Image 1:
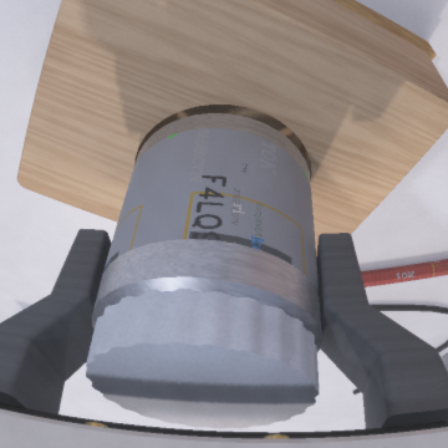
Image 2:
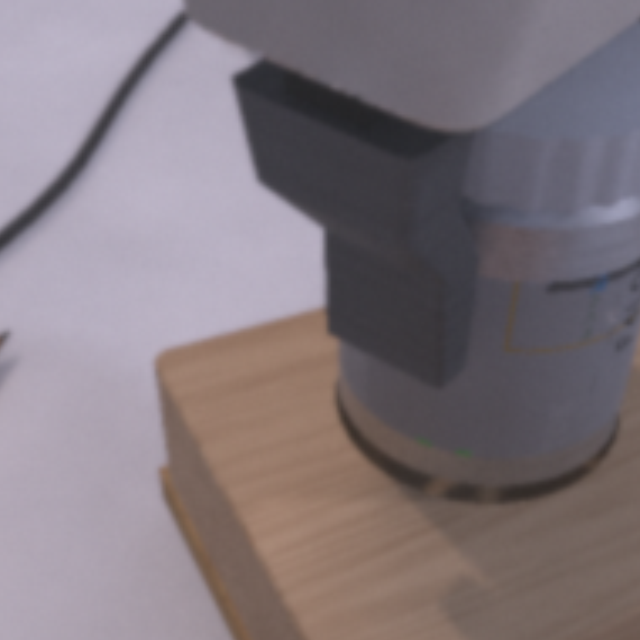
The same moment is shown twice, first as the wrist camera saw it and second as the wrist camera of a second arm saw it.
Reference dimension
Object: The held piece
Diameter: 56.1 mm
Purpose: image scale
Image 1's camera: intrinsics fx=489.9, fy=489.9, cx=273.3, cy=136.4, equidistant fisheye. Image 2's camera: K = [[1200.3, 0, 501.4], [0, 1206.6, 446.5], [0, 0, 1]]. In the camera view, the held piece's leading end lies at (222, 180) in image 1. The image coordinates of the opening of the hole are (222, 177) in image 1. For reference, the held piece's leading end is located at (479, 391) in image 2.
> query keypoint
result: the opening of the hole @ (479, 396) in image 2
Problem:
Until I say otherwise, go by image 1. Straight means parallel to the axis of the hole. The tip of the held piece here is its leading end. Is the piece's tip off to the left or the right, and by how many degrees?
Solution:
The right, 2°

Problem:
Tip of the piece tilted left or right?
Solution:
Right

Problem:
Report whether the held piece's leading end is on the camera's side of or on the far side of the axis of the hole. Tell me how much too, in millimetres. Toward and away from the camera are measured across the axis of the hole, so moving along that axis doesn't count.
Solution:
0 mm

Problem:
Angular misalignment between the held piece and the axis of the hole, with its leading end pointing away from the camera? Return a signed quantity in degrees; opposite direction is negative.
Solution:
0
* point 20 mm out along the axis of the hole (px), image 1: (220, 224)
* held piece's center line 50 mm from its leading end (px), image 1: (208, 317)
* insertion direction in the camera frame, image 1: [-0.04, -0.62, 0.78]
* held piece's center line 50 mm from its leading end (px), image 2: (511, 170)
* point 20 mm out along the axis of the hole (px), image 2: (488, 318)
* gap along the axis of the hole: 1 mm
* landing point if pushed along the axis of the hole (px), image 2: (478, 395)
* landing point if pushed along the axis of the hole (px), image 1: (222, 178)
